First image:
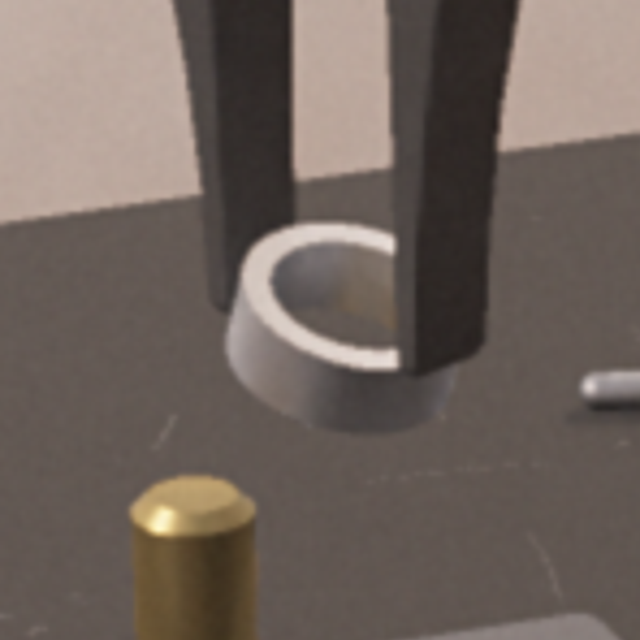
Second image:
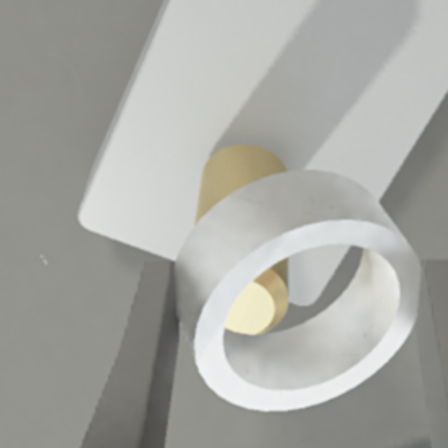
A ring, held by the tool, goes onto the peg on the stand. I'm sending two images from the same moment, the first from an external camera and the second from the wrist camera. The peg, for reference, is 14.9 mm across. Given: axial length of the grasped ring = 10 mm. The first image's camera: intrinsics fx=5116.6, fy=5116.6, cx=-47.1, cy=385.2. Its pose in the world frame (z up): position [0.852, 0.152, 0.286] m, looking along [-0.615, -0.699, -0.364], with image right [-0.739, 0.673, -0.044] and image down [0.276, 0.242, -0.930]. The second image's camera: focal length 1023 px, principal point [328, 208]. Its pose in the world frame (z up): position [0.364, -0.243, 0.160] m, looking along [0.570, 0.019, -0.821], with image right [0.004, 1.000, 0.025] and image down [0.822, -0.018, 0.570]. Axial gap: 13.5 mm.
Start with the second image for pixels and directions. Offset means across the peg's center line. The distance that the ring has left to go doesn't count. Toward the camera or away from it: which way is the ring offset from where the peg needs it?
Toward
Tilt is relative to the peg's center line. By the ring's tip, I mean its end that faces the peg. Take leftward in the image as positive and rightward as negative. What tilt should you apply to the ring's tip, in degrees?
-20°
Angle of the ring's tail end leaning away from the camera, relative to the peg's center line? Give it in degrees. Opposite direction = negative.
1
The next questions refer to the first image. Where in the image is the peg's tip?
[192, 494]
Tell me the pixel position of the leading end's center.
[339, 363]
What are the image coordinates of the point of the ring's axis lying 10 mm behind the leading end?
[356, 297]
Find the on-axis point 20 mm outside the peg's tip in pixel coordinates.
[187, 339]
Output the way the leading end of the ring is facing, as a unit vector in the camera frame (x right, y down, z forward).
[-0.16, 0.78, 0.61]
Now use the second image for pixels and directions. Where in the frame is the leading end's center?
[282, 265]
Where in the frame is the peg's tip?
[235, 308]
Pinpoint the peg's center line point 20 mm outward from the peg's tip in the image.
[227, 412]
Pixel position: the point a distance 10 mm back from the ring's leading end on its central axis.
[312, 318]
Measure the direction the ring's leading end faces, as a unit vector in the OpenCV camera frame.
[-0.37, -0.56, 0.74]
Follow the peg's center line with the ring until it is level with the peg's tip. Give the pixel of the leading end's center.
[283, 202]
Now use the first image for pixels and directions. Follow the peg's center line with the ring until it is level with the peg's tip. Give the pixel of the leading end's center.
[340, 467]
